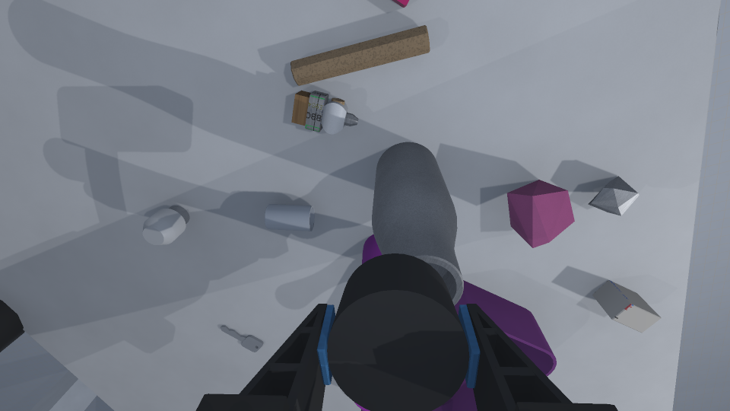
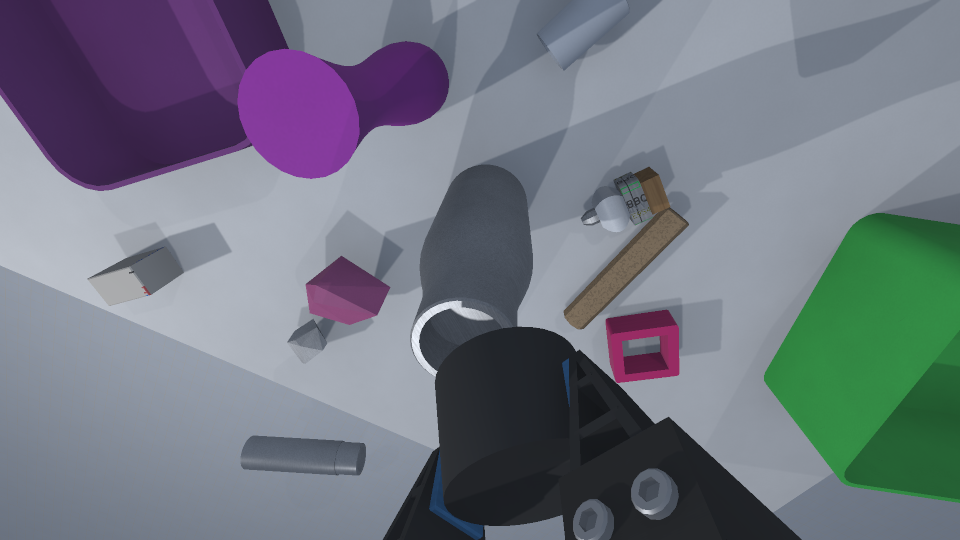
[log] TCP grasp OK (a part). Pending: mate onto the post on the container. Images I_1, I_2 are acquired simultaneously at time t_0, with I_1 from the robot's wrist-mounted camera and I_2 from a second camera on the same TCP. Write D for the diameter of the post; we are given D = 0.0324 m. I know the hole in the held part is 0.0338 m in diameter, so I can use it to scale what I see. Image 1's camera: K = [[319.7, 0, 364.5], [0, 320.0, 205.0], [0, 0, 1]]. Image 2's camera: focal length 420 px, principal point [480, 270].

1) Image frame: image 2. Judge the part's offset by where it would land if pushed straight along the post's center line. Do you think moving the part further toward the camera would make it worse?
Yes

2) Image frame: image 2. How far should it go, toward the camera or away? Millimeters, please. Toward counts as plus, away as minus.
-3.6 mm

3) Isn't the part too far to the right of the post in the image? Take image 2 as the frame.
Yes

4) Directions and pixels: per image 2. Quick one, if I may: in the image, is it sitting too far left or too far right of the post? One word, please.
right

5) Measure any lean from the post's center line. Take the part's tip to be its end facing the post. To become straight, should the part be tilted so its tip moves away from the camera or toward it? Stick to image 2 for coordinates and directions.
It should be tilted so its tip moves away from the camera.

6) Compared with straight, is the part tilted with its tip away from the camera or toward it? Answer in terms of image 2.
It's tilted with its tip toward the camera.

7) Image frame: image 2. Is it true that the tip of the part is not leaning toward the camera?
No

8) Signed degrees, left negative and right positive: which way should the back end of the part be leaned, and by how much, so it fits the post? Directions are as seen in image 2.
-13°

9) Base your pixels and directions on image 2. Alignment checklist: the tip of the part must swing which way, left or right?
right

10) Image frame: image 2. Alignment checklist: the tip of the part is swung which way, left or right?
left
